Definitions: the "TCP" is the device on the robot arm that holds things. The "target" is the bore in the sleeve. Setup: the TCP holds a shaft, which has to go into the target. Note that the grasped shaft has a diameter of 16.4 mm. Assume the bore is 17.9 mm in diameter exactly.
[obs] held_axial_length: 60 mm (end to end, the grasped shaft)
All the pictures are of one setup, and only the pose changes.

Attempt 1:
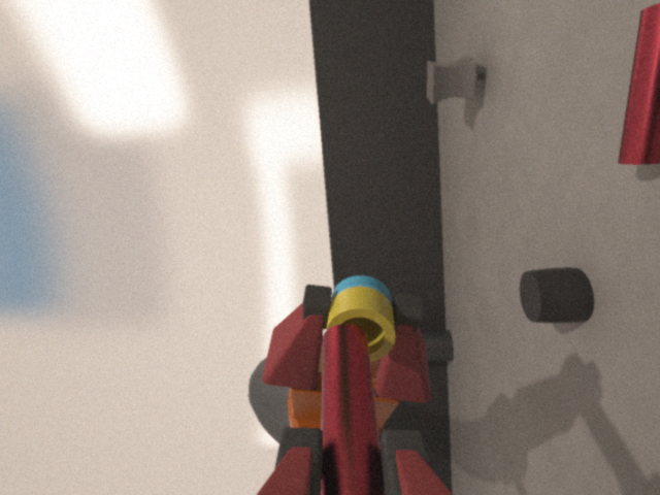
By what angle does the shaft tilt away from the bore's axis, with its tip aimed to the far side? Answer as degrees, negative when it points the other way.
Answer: -9.5
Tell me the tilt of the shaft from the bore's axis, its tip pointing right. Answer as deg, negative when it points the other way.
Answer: -5.8
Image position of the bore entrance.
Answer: (360, 336)
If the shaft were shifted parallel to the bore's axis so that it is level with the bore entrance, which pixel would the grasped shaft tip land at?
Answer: (345, 335)
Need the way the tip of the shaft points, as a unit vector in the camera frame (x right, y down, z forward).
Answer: [0.00, -0.58, 0.81]

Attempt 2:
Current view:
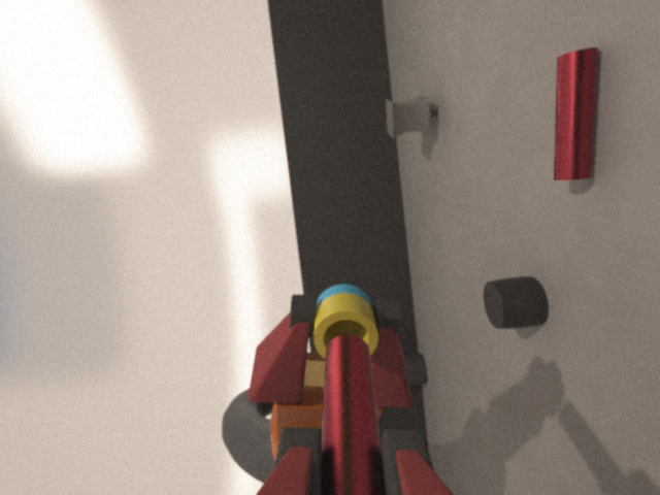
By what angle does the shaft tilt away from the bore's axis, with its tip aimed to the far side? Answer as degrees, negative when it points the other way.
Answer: -5.7
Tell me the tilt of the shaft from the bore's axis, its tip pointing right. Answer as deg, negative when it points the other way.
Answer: 2.2
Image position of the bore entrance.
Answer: (346, 339)
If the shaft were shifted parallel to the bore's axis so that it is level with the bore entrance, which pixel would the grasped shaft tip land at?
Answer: (346, 338)
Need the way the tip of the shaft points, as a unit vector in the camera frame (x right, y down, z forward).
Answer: [0.02, -0.45, 0.89]

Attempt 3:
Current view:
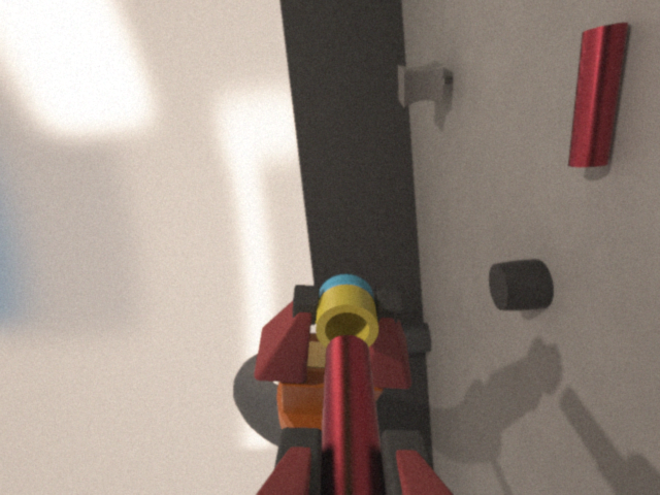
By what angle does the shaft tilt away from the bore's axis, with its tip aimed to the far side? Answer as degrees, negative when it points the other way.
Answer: 0.0
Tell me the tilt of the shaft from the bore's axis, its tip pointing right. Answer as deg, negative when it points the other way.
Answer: 0.0
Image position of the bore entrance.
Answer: (346, 330)
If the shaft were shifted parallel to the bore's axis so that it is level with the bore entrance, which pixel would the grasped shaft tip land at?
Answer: (346, 330)
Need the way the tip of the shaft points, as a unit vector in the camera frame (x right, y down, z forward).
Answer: [0.02, -0.45, 0.89]

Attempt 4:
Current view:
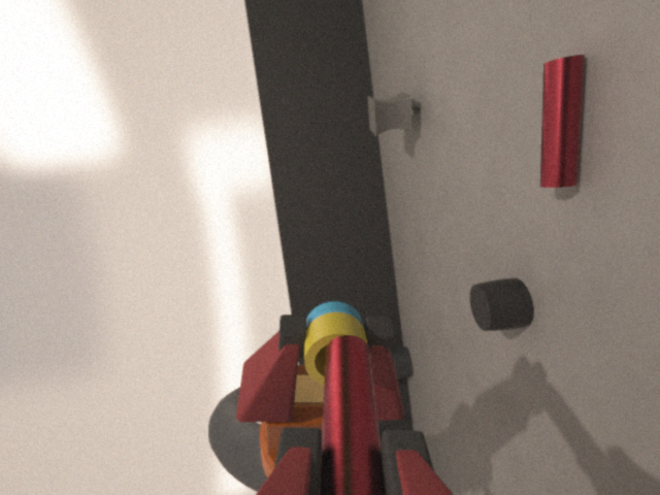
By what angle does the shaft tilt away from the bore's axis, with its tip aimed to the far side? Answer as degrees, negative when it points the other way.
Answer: -3.9
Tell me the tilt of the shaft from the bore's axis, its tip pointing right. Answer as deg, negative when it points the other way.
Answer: 5.4
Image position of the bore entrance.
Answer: (338, 361)
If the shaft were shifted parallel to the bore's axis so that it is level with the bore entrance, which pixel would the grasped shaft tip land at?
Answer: (347, 349)
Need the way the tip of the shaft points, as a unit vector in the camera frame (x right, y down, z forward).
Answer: [0.02, -0.45, 0.89]

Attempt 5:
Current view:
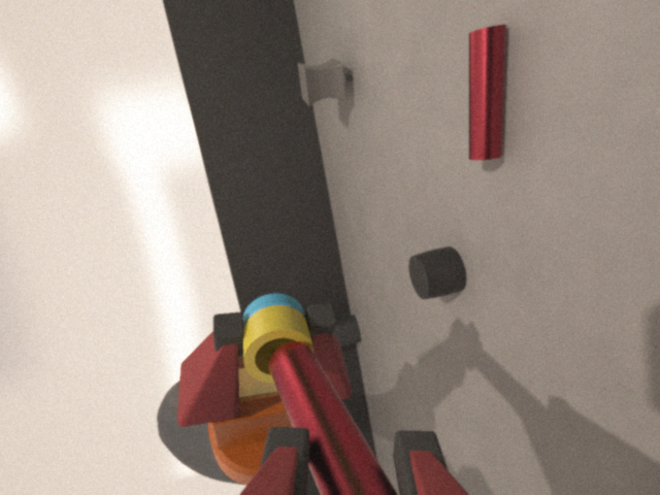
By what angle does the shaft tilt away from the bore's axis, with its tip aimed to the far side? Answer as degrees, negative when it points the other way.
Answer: 0.1
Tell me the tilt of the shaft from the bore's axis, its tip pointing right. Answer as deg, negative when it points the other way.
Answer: -11.6
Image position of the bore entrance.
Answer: (279, 357)
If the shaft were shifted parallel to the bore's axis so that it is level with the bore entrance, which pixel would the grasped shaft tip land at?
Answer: (289, 356)
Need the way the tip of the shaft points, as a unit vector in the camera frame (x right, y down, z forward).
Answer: [-0.43, -0.40, 0.81]

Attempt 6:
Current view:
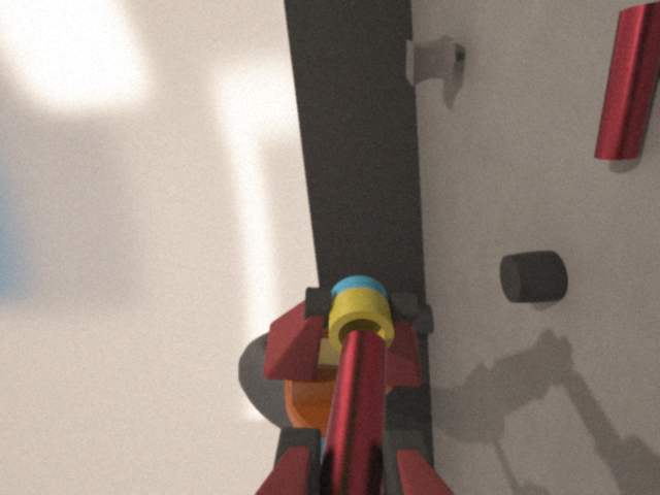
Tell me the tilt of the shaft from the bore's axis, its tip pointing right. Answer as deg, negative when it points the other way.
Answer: 8.2
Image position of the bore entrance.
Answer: (361, 336)
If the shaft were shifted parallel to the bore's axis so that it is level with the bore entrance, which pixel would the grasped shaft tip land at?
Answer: (363, 332)
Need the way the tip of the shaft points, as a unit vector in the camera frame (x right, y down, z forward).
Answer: [0.16, -0.51, 0.84]

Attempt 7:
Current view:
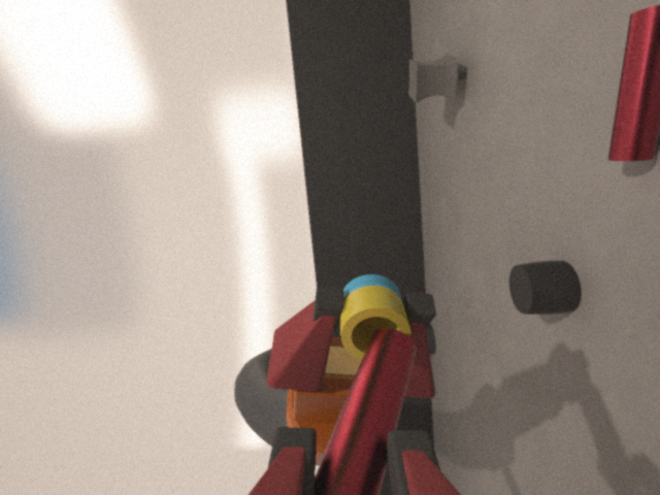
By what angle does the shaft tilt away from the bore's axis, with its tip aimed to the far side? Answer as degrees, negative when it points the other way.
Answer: -5.3
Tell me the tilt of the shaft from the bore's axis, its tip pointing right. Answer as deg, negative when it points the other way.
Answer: 23.1
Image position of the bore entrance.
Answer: (375, 336)
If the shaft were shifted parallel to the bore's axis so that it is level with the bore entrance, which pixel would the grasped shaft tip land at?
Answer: (391, 337)
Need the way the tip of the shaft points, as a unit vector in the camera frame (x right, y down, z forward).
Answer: [0.39, -0.55, 0.74]

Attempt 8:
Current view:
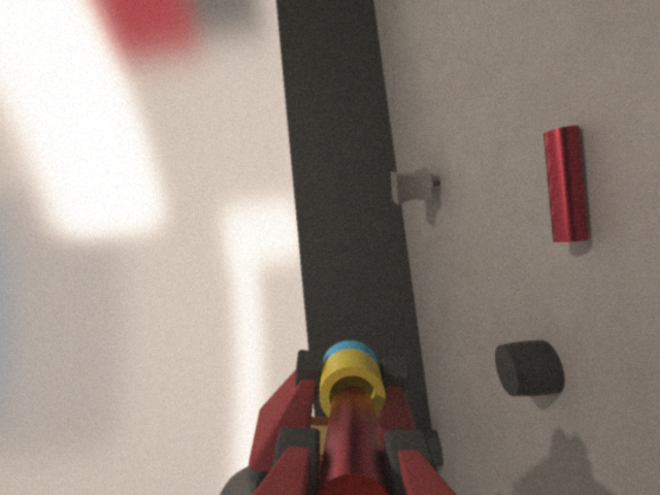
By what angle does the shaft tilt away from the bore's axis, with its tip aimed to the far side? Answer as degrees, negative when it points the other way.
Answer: 15.9
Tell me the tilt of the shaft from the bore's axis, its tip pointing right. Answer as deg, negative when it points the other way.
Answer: 1.3
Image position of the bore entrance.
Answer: (352, 397)
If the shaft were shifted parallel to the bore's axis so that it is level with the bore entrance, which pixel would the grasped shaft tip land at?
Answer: (352, 402)
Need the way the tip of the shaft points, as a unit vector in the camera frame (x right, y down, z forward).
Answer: [0.06, 0.11, 0.99]
